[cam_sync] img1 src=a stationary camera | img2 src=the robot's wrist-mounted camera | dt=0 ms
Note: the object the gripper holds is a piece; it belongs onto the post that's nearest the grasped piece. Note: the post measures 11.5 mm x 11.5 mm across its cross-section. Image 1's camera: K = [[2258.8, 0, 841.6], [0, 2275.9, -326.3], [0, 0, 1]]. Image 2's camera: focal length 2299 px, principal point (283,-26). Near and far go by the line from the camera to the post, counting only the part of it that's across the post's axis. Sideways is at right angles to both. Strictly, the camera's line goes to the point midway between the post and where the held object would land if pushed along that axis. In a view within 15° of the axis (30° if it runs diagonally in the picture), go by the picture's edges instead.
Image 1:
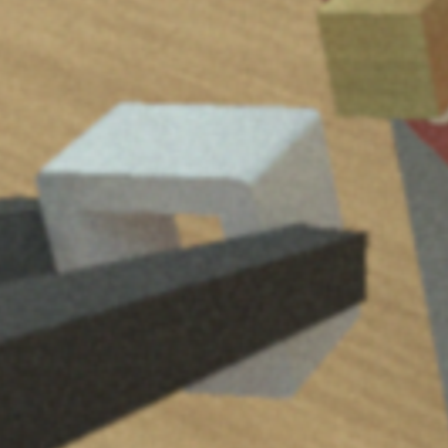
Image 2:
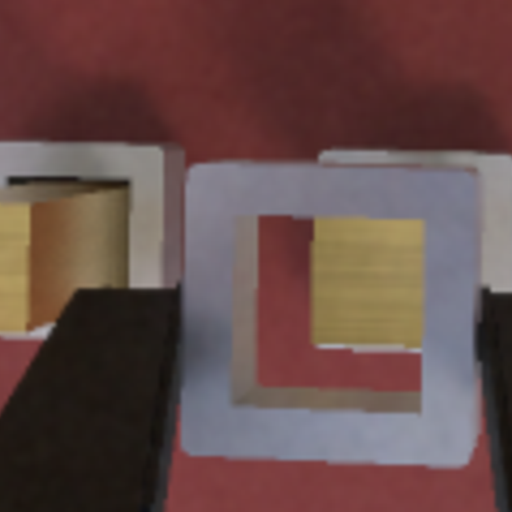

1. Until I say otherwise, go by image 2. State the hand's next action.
It's lined up and straight, so push it straight on.
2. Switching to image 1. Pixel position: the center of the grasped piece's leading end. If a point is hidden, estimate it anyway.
(239,210)
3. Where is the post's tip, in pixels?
(377,65)
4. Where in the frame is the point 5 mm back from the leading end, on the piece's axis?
(209,240)
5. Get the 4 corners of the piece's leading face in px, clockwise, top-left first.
(114,102), (321,106), (364,318), (162,307)
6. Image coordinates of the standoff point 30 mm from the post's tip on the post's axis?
(220,223)
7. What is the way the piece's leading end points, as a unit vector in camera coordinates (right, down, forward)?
[0.27, -0.30, 0.91]
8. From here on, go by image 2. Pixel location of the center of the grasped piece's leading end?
(345,299)
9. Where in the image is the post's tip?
(377,280)
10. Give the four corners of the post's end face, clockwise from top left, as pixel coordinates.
(313,212), (444,215), (442,348), (310,344)
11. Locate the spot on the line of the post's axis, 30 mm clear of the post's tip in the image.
(338,310)
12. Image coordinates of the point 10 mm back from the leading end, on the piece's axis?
(330,310)
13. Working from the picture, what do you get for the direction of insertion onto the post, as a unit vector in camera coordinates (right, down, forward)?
[0.14, 0.06, 0.99]
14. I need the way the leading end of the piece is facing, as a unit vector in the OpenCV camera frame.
[0.13, 0.06, 0.99]
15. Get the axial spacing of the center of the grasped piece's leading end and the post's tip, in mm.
26.8 mm
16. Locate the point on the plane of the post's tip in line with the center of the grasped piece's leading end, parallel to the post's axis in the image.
(379,273)
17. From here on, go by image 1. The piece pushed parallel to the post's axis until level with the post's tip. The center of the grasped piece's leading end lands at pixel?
(377,71)
